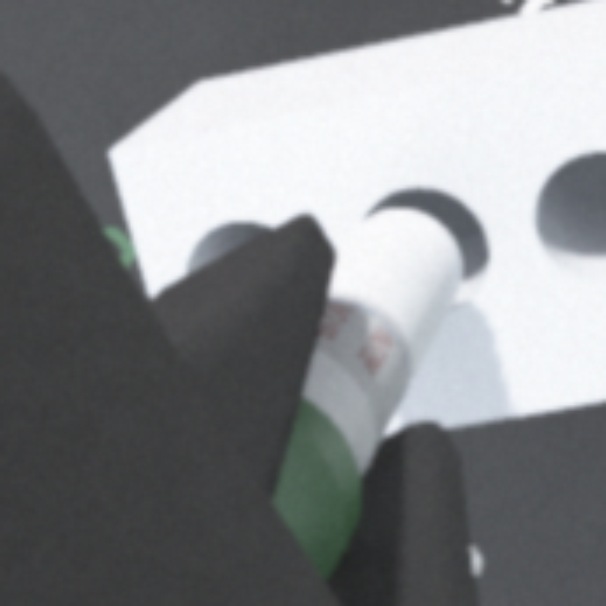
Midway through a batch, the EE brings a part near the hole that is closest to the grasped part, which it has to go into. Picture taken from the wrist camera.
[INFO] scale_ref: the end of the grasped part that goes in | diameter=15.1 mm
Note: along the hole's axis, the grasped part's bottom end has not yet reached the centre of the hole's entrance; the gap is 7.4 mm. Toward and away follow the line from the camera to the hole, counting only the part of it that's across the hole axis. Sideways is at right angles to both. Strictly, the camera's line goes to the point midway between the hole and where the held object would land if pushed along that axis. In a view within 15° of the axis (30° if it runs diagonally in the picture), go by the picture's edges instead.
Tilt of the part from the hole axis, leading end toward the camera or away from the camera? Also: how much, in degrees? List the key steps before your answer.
If it were straight, the part would be seen about 20° from end-on
It's seen about 18° from end-on
Its tail end leans 20 - 18 = 2° toward the camera, so its leading end points away from the camera
Answer: Away, 2°
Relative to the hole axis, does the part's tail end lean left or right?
Left
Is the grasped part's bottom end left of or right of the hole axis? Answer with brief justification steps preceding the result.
Leading end at (403, 267), hole at (422, 252)
Gap along the axis ≈ 7.4 mm
Pushed straight in, it lands at (411, 249)
Its miss has a component of 10.4 px left
Scale that way ≈ 7.87 px/mm
Offset = 10.4 / 7.87 = 1.3 mm
Answer: Left
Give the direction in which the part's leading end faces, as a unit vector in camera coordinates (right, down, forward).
[0.07, -0.11, 0.99]
